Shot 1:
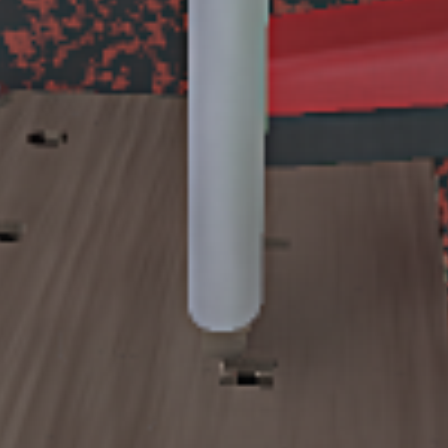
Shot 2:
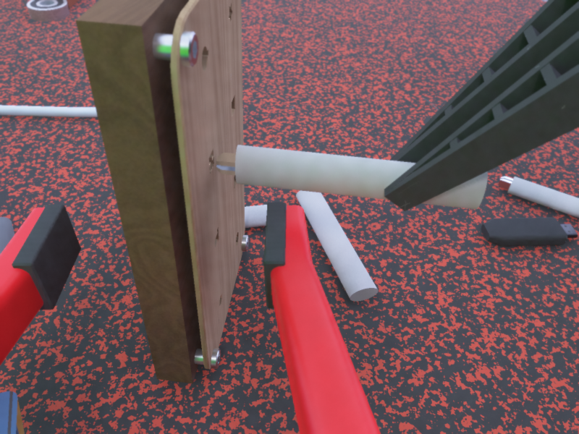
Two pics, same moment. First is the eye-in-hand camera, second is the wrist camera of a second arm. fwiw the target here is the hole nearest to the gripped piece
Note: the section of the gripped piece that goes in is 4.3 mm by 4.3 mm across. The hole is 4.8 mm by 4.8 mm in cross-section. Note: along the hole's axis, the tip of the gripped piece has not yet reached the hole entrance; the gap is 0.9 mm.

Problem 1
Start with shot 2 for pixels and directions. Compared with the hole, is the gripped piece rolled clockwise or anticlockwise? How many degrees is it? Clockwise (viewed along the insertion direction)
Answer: Hard to tell from this view: probably between 20° clockwise and 9° anticlockwise. A closer look or another angle would help.
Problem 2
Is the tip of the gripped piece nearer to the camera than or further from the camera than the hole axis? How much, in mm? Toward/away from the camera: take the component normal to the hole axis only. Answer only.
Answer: 3.2 mm further
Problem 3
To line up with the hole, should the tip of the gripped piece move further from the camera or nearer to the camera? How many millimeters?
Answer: 3.2 mm nearer
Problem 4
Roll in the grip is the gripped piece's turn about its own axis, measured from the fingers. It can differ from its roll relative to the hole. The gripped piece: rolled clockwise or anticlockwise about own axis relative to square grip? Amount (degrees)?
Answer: Hard to tell from this view: probably between 19° clockwise and 10° anticlockwise. I'd look again from closer, or from another side.
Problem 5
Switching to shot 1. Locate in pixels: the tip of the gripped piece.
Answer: (224, 352)
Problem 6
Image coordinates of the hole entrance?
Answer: (247, 372)
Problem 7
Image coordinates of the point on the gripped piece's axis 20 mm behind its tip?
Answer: (226, 165)
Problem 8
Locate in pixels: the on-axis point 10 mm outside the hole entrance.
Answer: (248, 281)
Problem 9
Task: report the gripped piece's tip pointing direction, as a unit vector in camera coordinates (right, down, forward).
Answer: [-0.01, 0.96, 0.29]
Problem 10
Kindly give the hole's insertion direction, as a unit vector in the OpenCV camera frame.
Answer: [0.00, 0.96, 0.29]
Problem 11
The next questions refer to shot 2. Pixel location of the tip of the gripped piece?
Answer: (217, 162)
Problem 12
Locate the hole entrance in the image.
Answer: (211, 161)
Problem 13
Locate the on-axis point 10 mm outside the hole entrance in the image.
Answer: (248, 164)
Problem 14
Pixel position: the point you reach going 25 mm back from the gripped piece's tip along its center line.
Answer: (307, 172)
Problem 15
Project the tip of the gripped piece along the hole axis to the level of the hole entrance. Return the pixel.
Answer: (213, 162)
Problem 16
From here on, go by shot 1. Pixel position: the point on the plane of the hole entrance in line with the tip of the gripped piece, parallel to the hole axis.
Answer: (224, 360)
